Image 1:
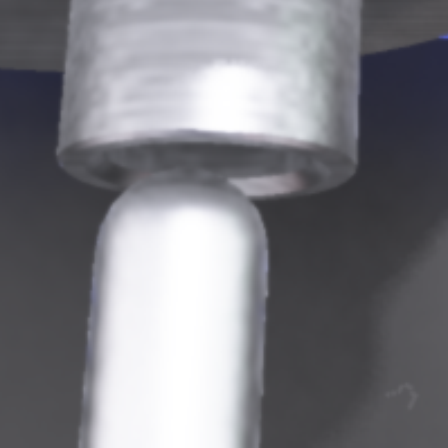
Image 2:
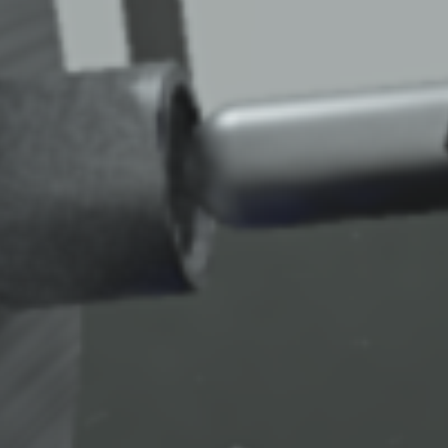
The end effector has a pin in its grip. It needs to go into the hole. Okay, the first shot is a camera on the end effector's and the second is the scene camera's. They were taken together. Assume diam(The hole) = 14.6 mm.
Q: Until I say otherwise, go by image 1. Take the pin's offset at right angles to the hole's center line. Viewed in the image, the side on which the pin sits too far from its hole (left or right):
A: Left
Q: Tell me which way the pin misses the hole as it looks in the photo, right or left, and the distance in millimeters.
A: Left, 1.4 millimeters
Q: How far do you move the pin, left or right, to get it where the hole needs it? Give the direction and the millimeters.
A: 1.4 mm right
